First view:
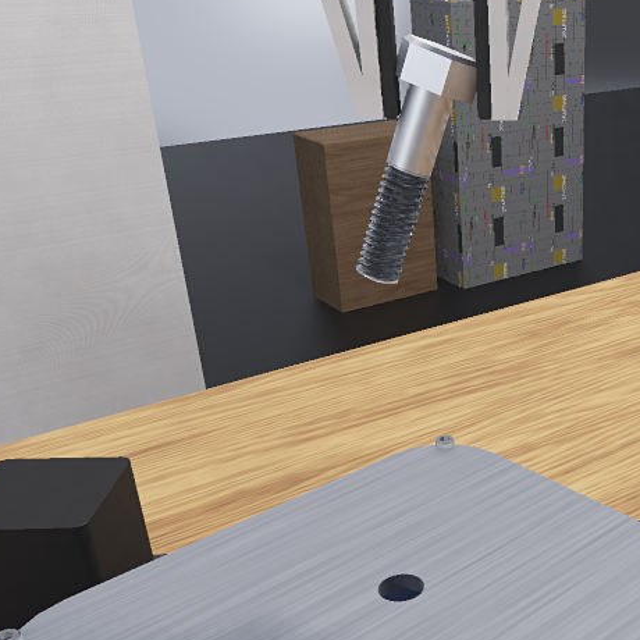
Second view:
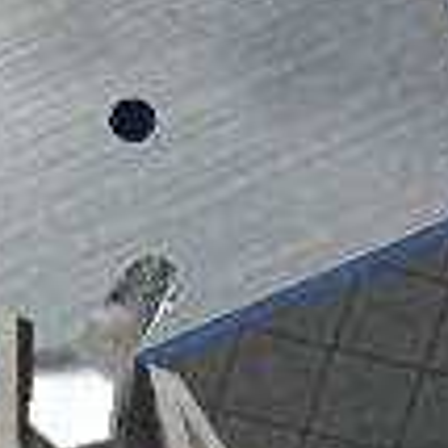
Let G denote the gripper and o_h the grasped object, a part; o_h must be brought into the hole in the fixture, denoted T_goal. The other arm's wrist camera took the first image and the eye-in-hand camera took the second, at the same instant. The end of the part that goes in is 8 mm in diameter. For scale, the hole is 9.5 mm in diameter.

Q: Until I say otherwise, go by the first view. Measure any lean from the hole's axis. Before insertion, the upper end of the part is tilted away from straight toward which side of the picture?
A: Right
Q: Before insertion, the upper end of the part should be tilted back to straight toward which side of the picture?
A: Left
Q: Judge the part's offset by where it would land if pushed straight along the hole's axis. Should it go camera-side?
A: Yes.
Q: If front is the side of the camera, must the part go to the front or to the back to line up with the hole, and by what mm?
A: To the front, 4.6 mm.
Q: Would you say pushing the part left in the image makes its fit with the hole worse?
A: No
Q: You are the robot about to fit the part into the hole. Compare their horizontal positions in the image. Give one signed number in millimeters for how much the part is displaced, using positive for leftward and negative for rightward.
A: -0.9 mm
